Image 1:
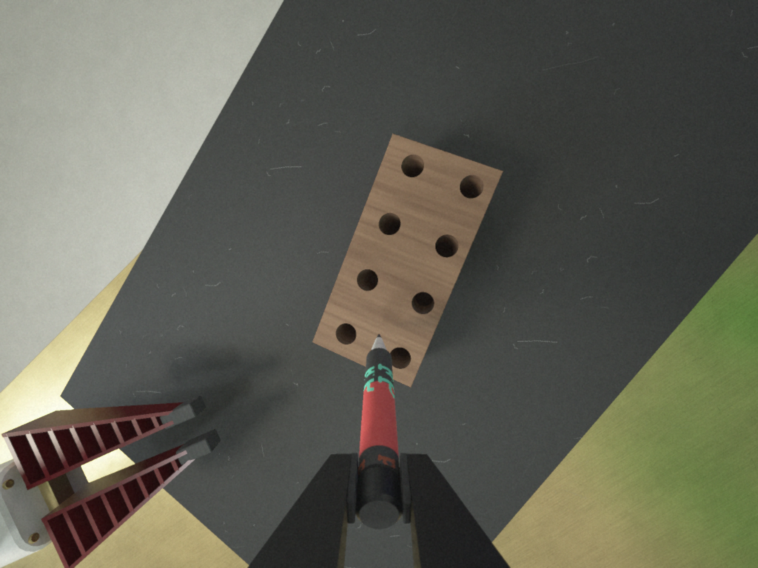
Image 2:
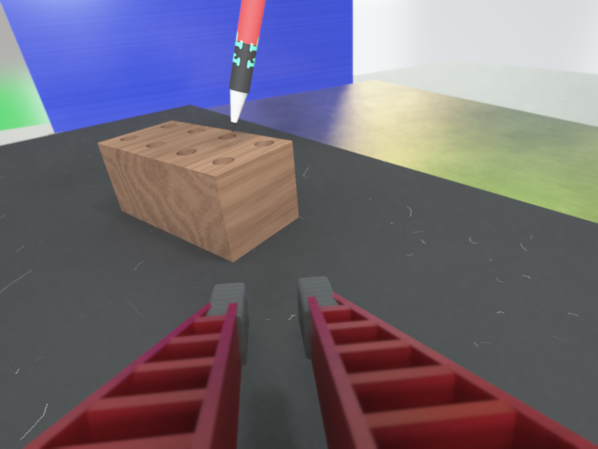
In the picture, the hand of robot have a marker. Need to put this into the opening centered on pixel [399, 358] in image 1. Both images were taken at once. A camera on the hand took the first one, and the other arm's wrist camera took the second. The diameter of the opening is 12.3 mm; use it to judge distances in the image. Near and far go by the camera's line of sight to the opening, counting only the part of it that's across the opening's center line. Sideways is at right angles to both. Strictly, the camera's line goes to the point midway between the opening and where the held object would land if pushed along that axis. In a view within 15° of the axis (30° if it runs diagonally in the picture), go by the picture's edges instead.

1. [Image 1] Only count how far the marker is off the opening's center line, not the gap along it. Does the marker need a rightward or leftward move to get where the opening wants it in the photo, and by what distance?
Rightward, 16 mm
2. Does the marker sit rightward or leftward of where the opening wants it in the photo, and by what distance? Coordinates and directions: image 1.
Leftward, 16 mm
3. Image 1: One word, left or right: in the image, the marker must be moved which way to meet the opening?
right
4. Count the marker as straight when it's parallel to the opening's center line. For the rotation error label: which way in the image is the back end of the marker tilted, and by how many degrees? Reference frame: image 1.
Right, 15.6°
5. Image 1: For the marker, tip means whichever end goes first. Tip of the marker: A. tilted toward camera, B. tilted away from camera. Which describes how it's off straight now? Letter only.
A
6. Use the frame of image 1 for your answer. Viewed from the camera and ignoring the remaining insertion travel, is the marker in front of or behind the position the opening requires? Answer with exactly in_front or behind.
in_front
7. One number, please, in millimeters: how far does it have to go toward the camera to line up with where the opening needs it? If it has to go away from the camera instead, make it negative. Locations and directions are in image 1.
-8 mm
